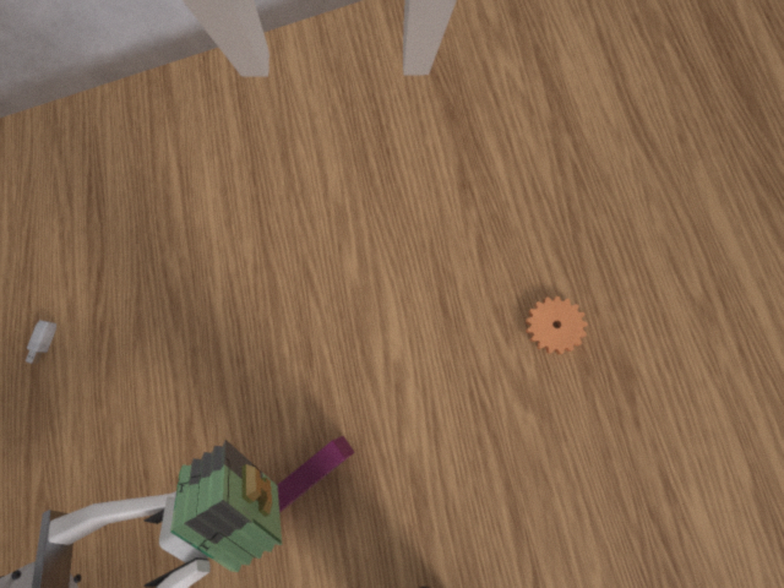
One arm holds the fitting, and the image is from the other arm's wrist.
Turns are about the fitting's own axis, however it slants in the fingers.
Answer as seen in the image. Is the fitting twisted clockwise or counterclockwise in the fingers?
Clockwise
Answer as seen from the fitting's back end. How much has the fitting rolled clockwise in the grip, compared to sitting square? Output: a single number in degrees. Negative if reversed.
-19
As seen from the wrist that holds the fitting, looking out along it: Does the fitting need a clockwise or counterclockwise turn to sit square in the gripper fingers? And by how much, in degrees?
Clockwise, 19 degrees
